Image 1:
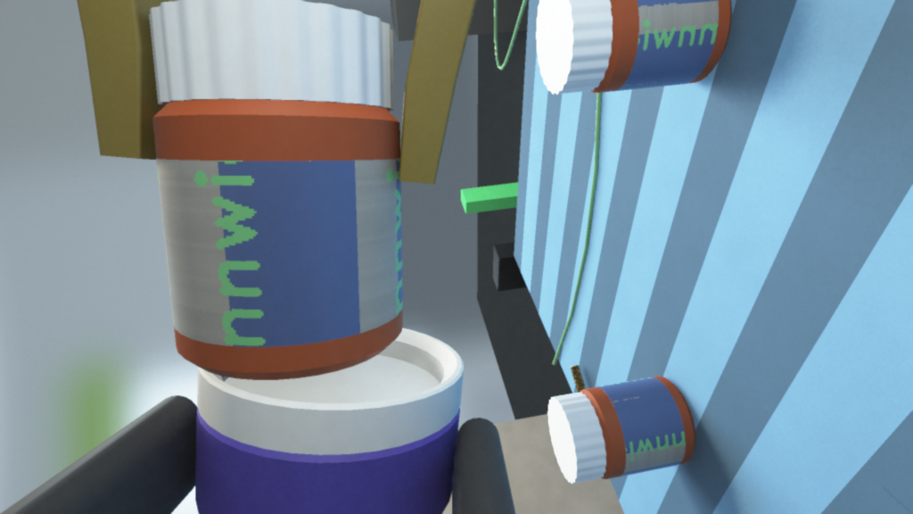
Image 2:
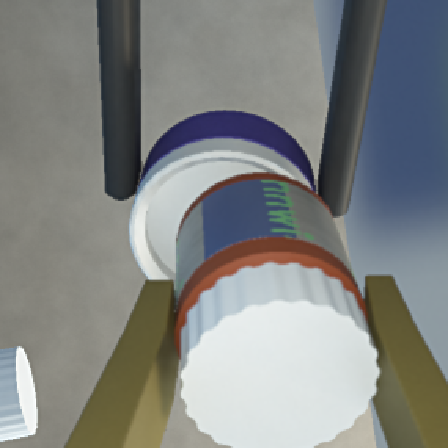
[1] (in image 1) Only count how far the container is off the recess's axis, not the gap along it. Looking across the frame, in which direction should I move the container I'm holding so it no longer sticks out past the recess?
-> To the right.

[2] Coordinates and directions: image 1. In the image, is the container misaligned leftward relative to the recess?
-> Yes

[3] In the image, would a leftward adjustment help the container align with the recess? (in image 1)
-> No

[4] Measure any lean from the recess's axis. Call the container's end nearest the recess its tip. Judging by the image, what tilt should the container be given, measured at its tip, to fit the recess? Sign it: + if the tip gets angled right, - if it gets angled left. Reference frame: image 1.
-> -5.3°

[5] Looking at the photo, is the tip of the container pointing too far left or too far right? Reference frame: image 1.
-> It's pointing too far right.

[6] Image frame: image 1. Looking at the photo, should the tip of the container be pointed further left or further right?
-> It should be pointed further left.

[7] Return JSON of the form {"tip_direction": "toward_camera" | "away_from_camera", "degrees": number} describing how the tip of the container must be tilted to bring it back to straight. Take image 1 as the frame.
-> {"tip_direction": "toward_camera", "degrees": 2.3}

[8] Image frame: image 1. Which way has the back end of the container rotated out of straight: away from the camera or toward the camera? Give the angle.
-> Toward the camera, 2.3°
